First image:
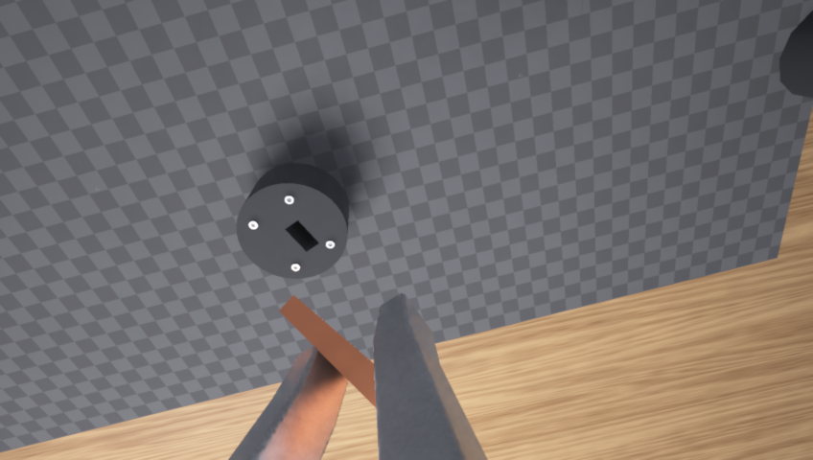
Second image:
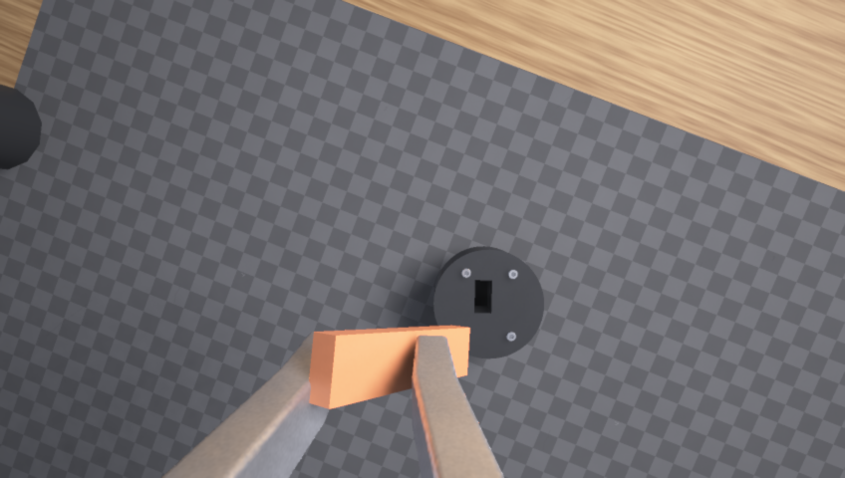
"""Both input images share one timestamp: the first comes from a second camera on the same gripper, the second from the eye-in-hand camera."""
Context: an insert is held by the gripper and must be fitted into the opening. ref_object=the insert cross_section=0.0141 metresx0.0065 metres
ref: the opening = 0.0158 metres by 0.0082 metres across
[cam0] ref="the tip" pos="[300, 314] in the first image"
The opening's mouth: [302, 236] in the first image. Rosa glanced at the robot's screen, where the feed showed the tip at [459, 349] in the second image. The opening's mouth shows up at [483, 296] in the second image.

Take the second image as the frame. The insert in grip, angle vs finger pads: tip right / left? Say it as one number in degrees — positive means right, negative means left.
32
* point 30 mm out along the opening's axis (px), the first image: [293, 270]
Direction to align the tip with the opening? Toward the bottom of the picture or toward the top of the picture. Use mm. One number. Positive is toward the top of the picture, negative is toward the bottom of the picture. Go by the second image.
3.5
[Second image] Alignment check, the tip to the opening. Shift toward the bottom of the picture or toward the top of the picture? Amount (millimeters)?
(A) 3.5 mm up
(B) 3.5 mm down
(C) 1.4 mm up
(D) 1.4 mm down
A
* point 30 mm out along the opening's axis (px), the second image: [490, 309]
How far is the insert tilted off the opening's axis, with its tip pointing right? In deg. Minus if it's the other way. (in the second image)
32
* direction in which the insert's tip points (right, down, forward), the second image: [0.56, 0.14, 0.82]
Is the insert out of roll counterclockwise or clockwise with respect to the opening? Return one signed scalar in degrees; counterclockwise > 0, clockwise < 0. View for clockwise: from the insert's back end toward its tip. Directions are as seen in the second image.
0
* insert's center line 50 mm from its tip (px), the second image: [343, 366]
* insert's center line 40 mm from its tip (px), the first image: [368, 376]
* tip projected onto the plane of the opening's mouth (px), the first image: [320, 214]
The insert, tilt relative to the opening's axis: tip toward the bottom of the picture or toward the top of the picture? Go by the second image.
down
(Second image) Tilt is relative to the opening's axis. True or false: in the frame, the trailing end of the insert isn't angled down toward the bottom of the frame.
True
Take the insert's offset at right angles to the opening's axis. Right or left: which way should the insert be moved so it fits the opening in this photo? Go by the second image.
right
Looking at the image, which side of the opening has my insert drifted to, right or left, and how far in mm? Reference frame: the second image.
Left, 14.6 mm
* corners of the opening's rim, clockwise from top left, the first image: [284, 229], [297, 220], [319, 243], [306, 251]
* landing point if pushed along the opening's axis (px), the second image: [452, 303]
